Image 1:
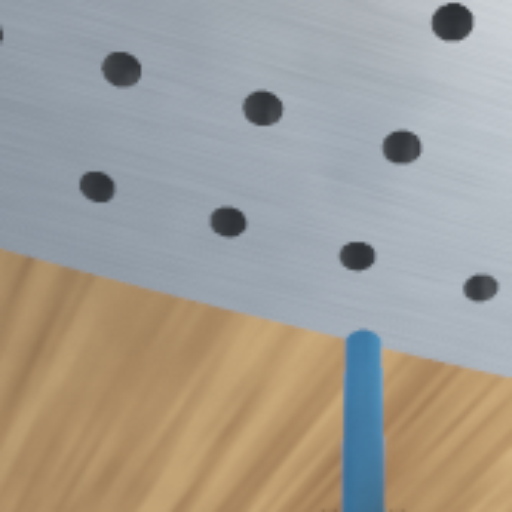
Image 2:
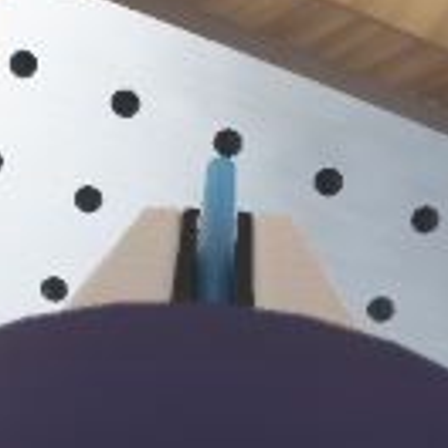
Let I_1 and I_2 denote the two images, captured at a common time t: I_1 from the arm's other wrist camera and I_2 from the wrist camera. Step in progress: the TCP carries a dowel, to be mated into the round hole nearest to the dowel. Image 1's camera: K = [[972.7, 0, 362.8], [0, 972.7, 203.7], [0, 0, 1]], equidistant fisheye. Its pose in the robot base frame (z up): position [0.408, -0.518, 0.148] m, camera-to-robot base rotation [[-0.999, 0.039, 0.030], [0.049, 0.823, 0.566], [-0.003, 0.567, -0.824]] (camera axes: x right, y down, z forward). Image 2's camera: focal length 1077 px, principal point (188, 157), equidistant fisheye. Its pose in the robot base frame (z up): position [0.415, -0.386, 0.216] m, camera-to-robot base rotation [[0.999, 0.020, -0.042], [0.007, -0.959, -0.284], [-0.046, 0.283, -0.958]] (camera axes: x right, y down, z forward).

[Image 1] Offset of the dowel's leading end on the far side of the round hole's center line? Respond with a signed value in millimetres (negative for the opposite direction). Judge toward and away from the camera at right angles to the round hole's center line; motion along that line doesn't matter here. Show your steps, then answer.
Image 1: tip at (363, 343), round hole at (357, 256)
Image 2: tip at (221, 170), round hole at (228, 143)
Let g be the gap along the axis, d the offset away from image 1's camera, and s the offset to the right in image 1
s ≈ 0.9 mm
In image 1 it looks 11.0 mm out along the axis: 0.61 g + 0.79 d = 11.0
In image 2 it looks 4.3 mm out along the axis: 0.27 g - 0.96 d - 0.03 s = 4.3
Solving: g = 17.5 mm, d = 0.4 mm
Final answer: +0.4
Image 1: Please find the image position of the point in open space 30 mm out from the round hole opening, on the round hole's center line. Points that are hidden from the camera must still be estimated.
(355, 414)
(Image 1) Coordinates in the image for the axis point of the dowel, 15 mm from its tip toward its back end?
(363, 429)
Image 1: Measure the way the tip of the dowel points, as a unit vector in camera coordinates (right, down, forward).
[0.00, -0.54, 0.84]
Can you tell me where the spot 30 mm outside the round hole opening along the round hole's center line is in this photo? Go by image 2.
(225, 199)
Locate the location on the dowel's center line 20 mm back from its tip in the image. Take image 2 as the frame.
(218, 218)
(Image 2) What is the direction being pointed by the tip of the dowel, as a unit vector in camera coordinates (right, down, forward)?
[0.05, -0.32, 0.95]
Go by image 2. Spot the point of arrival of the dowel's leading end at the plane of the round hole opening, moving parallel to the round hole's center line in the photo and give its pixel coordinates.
(223, 140)
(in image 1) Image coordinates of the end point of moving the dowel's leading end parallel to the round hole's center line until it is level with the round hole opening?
(363, 258)
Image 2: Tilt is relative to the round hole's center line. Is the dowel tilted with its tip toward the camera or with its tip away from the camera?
It's tilted 2° with its tip toward the camera.
